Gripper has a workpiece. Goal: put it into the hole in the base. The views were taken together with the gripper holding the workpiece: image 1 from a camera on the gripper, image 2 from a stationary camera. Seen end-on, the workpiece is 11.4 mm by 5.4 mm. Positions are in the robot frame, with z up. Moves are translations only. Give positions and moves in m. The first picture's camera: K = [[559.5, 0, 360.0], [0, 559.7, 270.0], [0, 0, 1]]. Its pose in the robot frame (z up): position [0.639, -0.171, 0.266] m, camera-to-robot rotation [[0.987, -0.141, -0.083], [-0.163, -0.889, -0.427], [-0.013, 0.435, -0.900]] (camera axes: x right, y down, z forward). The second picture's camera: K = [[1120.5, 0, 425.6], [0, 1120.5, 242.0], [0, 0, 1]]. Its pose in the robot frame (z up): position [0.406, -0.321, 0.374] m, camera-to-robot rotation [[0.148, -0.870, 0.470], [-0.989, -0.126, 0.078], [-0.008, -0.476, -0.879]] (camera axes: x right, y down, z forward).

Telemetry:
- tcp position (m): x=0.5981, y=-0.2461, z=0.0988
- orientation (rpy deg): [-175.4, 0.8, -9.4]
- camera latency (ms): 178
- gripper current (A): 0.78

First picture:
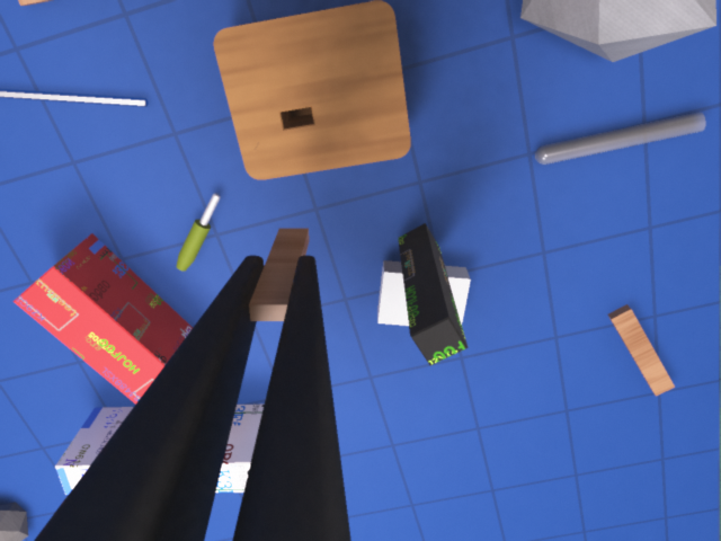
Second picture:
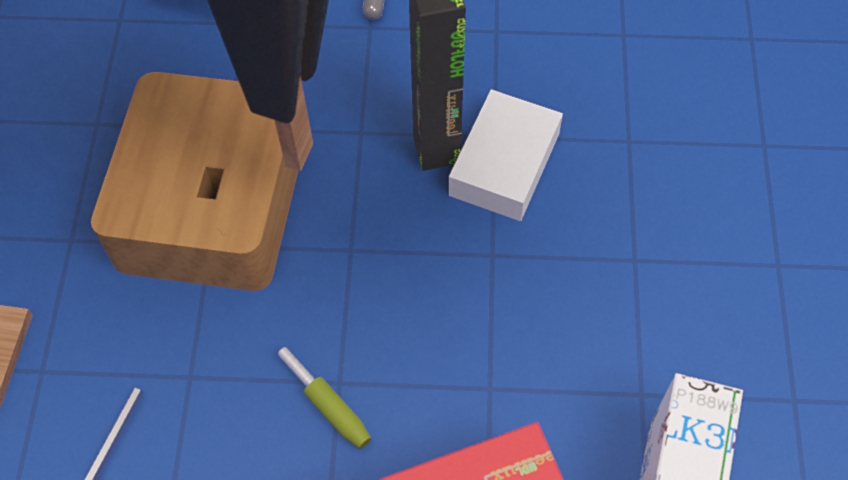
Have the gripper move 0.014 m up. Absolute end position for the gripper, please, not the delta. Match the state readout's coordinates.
x=0.5981, y=-0.2461, z=0.1128
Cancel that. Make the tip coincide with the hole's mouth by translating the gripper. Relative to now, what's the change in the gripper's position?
x=0.0053, y=0.0377, z=-0.0344
